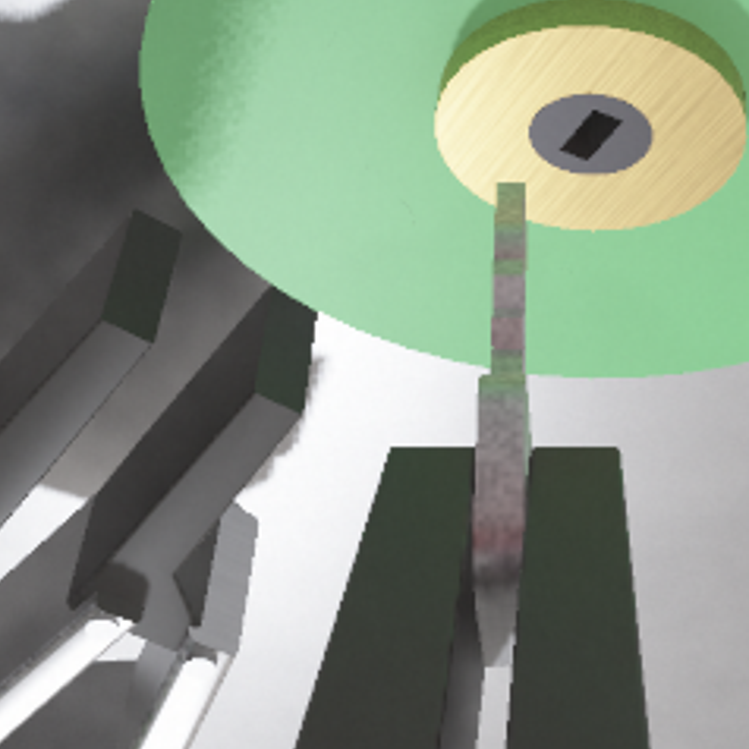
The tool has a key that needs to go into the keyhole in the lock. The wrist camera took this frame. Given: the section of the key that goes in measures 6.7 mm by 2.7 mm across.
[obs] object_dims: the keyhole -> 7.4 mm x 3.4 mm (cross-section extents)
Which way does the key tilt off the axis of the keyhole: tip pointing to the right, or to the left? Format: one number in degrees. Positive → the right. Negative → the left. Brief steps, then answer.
Tip at (511,189)
30 mm back along its center line: (506,475)
If it were straight, that would be at (487,470)
The difference has a component of 19.7 px to the right
At about 12.01 px/mm, that's 19.7 / 12.01 = 1.6 mm
Its back end leans asin(1.6 / 30) = 3° that way, so its tip points to the left
So: -3
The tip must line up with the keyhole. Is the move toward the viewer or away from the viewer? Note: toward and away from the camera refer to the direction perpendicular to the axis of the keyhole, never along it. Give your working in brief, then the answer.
Tip at (511,189), keyhole at (590,135)
Gap along the axis ≈ 10.7 mm
Pushed straight in, it lands at (518,105)
Its miss has a component of 24.8 px toward the viewer
Scale that way ≈ 6.52 px/mm
Offset = 24.8 / 6.52 = 3.8 mm
So: Away
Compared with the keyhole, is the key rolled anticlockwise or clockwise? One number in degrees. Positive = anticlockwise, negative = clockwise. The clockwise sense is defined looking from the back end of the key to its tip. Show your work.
Across its tip, its midline runs from (496,189) to (525,189)
Matched to the keyhole, that would run from (498,185) to (523,193)
So it's rolled about 30° anticlockwise
So: 30
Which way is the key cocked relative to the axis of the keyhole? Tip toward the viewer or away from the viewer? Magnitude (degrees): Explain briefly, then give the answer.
If it were straight, the key would be seen about 51° from end-on
It's seen about 53° from end-on
Its back end leans 53 - 51 = 2° away from the viewer, so its tip points toward the viewer
So: 2° toward
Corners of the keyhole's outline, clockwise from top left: (593,108), (623,120), (587,160), (558,149)
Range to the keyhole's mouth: 16.7 cm
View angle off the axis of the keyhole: 49°
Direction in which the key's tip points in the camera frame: [-0.03, -0.75, 0.66]
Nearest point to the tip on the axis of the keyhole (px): (587,218)
